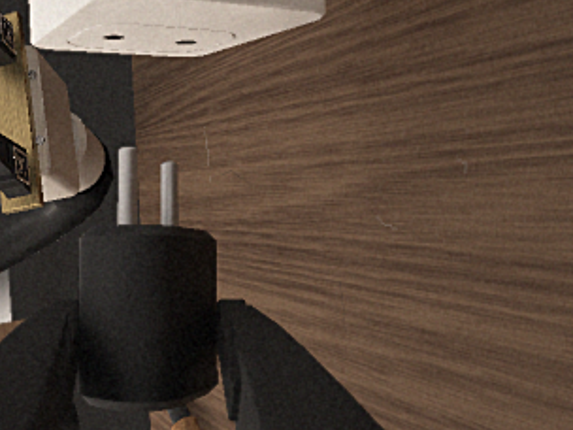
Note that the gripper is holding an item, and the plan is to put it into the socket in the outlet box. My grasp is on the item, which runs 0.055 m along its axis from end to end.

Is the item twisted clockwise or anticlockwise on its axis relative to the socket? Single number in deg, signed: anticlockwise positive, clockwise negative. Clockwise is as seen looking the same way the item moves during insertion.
-34
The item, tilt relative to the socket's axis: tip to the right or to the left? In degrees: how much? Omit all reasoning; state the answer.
Right, 1 degree
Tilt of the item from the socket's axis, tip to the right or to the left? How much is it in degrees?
Right, 1 degree
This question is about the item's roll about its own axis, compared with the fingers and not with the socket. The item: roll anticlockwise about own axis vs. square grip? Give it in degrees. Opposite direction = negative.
31
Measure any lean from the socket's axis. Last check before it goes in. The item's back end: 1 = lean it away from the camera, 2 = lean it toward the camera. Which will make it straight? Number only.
1
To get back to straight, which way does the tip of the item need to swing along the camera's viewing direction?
Toward the camera
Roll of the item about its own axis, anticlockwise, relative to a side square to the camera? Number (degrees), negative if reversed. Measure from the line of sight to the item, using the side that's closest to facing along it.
31
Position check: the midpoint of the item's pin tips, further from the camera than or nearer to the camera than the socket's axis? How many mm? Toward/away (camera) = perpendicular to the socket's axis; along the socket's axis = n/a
Hard to tell from this view: probably between 5 mm nearer and 5 mm further. I'd look again from closer, or from another side.
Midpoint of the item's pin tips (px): (150, 156)
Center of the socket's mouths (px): (150, 40)
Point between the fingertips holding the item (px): (148, 317)
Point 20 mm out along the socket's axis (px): (152, 125)
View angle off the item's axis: 78 degrees
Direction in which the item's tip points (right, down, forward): [0.00, -0.99, 0.12]
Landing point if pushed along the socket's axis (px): (148, 38)
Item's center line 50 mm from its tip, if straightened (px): (153, 358)
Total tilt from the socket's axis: 13 degrees
